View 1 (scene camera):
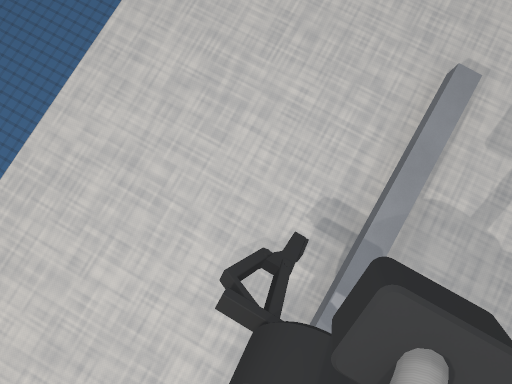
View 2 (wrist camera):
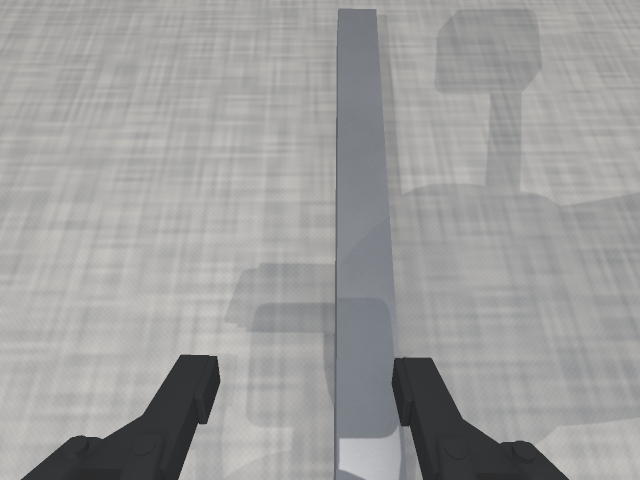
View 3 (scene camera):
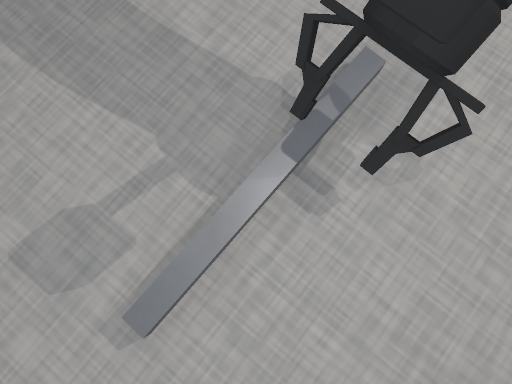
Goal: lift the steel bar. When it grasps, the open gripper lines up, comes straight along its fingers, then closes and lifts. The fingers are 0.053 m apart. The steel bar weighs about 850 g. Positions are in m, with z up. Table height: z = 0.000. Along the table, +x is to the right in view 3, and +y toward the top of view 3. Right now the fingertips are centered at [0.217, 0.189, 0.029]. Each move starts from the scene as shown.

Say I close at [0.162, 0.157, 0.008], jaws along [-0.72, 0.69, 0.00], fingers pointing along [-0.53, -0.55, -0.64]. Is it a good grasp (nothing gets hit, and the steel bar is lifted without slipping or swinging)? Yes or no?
Yes

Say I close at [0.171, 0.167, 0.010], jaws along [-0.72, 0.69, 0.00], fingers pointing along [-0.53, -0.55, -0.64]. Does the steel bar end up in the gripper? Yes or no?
Yes
